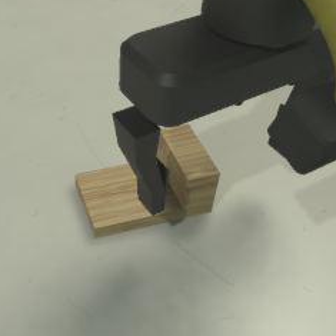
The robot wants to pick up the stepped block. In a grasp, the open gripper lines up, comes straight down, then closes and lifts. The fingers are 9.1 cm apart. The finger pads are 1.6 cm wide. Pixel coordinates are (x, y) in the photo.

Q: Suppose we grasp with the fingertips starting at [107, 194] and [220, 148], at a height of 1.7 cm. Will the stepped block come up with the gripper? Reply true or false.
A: true
